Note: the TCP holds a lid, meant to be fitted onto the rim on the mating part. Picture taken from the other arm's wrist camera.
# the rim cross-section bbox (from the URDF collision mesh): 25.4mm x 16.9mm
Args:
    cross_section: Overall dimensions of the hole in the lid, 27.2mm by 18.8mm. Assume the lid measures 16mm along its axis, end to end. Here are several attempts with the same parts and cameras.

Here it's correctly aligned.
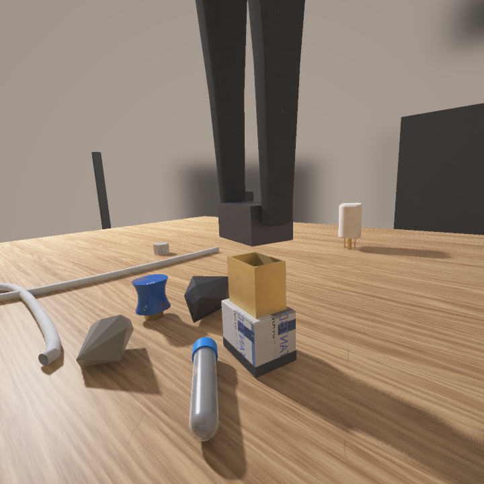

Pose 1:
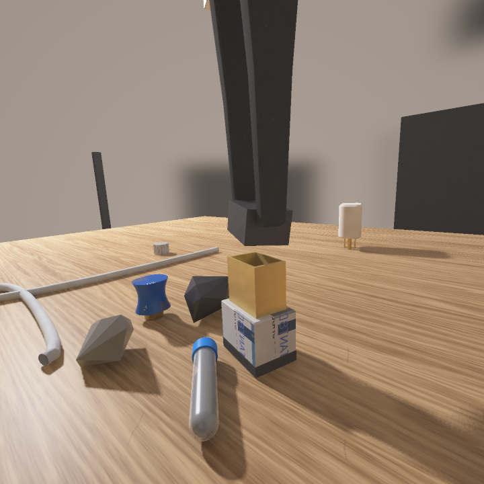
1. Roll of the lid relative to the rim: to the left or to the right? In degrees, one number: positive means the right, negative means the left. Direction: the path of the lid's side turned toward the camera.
-12.9
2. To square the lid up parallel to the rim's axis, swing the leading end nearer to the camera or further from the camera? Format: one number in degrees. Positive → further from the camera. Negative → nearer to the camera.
-3.5
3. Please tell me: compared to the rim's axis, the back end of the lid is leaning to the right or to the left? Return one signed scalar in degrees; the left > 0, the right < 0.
-6.7
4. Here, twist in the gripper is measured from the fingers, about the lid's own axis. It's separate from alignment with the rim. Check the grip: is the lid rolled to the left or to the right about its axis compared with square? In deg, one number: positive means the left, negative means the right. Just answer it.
-0.3
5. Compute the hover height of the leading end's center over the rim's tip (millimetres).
9 mm
